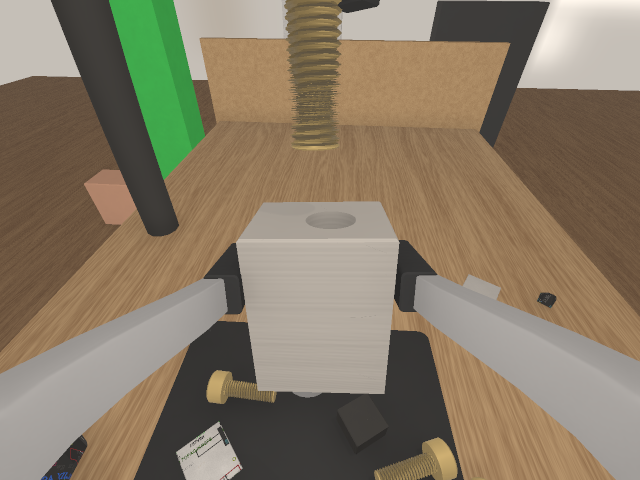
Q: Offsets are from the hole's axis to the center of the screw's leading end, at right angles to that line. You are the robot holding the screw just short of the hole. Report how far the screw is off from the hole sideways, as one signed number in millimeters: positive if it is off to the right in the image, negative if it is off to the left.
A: -4.6 mm

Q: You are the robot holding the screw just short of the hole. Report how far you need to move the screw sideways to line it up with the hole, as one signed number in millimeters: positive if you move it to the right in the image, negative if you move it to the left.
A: +4.6 mm

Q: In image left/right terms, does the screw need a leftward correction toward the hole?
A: No

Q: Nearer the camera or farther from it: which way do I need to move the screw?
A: Nearer the camera.

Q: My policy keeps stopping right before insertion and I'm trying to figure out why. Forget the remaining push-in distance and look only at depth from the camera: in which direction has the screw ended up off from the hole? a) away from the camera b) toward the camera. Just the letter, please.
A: a
